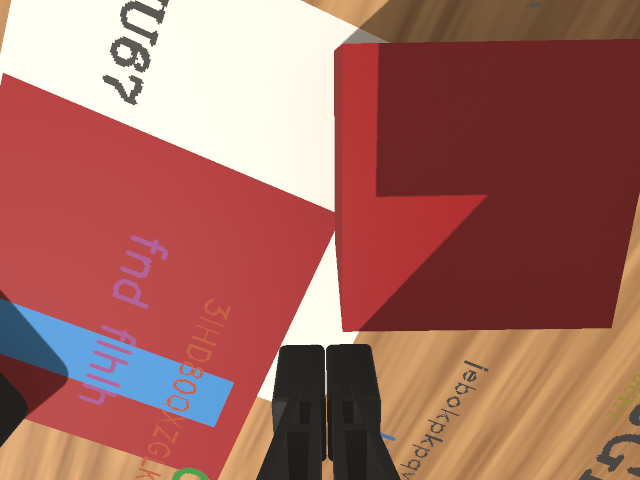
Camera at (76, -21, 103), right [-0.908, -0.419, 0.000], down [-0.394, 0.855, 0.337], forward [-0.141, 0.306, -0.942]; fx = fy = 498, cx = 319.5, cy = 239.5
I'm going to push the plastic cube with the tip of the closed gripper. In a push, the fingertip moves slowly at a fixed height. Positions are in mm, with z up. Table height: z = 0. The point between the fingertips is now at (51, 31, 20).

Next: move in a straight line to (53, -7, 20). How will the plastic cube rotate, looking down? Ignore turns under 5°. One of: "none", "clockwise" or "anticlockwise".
clockwise

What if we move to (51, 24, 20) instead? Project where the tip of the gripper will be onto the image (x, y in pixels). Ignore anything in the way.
(342, 343)
